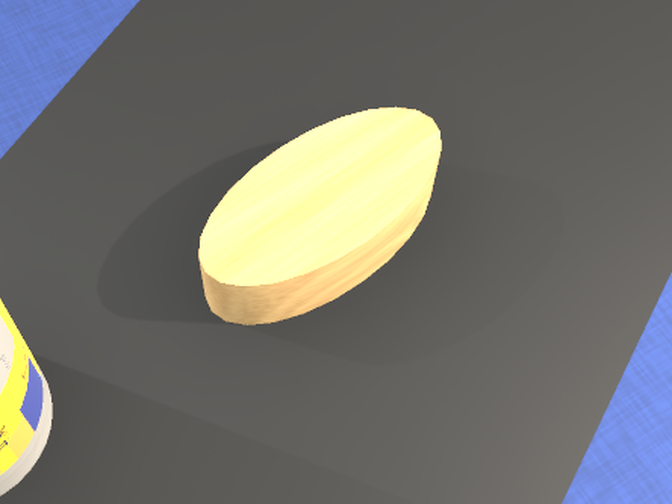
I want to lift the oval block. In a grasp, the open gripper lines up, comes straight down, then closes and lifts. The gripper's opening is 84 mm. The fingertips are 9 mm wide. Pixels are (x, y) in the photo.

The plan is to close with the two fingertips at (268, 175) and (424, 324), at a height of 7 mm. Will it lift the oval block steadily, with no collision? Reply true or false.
true
